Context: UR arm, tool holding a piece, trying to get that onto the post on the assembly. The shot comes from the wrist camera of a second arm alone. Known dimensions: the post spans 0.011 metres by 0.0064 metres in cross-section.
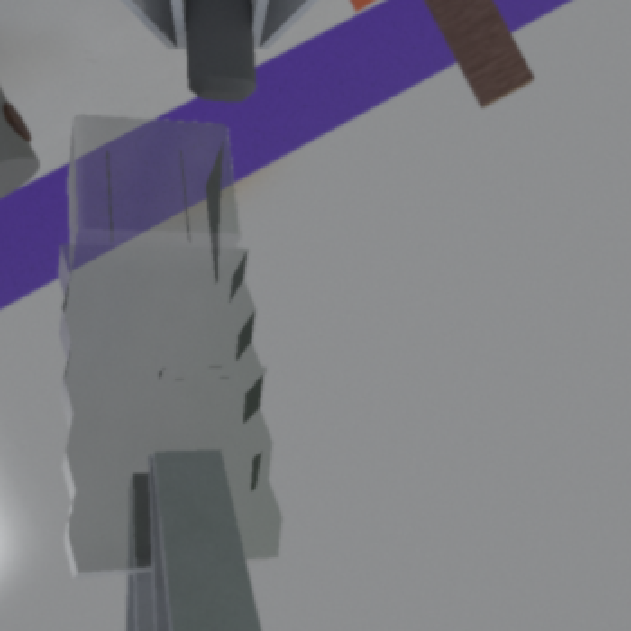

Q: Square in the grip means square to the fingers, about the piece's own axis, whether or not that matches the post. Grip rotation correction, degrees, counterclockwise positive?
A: -3°

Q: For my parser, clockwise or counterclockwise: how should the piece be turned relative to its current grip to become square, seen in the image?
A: clockwise

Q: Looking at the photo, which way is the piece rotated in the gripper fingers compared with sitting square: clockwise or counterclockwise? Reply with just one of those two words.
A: counterclockwise

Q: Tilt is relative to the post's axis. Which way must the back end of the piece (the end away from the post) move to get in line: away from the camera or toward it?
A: Away from the camera

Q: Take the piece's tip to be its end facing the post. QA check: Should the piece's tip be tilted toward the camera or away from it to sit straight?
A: The tip should be tilted 12° toward the camera.

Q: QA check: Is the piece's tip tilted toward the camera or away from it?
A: The tip is tilted 12° away from the camera.

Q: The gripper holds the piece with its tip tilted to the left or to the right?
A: The tip is tilted to the left.

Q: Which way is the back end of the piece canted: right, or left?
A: It's canted right.

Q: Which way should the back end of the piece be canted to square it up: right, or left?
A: It should be canted left.

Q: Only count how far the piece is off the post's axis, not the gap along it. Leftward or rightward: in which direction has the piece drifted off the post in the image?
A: Leftward

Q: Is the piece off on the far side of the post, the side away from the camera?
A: No

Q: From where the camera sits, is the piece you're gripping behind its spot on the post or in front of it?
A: In front
